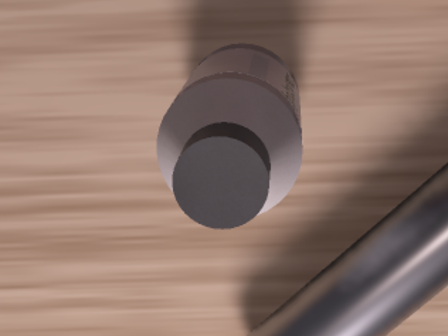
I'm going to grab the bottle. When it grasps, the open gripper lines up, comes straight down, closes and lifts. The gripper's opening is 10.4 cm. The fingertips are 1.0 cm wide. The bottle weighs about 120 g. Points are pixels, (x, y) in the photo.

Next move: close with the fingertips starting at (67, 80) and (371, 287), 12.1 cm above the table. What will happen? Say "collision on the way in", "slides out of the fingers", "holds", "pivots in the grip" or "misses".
misses
